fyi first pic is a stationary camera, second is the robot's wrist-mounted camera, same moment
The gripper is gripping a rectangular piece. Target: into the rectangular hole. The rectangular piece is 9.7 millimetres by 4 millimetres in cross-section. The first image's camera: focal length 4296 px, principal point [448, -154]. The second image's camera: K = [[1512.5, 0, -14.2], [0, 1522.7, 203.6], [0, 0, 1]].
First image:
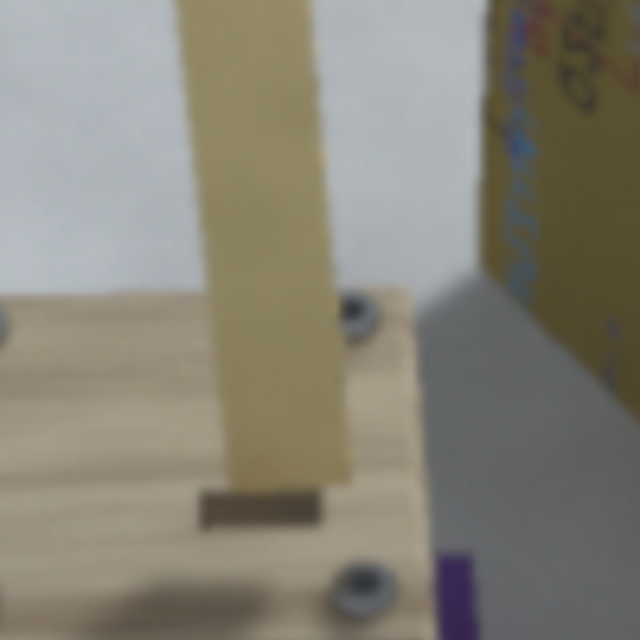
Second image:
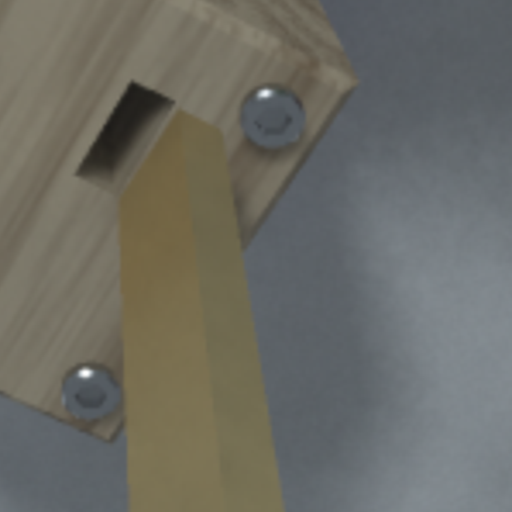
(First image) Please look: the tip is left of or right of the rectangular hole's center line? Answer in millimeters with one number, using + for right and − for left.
2.3
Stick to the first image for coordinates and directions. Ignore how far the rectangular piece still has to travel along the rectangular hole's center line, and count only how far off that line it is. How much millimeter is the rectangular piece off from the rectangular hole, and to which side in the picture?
2.3 mm to the right
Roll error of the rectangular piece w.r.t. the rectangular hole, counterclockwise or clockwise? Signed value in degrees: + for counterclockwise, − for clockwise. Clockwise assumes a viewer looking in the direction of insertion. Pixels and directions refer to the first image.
0.0
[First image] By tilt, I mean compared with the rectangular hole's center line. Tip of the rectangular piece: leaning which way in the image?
Right
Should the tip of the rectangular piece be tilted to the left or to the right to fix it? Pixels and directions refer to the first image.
The tip should be tilted to the left.
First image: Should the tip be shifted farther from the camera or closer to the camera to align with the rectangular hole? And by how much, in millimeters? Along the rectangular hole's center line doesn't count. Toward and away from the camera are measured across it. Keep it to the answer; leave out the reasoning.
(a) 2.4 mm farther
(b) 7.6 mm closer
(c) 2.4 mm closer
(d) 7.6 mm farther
a
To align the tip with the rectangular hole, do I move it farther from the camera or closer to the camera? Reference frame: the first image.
Farther
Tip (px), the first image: [290, 474]
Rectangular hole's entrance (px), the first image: [261, 507]
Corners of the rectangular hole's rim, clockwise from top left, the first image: [198, 489], [322, 486], [324, 526], [199, 529]
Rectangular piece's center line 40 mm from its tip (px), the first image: [253, 104]
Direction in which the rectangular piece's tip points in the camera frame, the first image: [0.04, 0.77, 0.64]
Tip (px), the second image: [168, 163]
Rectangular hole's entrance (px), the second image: [124, 139]
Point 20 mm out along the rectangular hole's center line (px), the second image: [138, 254]
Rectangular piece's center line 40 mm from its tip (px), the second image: [201, 500]
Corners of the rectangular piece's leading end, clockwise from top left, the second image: [178, 105], [221, 127], [159, 218], [117, 198]
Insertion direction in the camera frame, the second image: [0.03, -0.46, 0.89]
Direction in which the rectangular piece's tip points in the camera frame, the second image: [0.06, -0.51, 0.86]
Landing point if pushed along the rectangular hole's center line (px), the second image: [162, 129]
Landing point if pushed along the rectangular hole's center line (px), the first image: [290, 530]
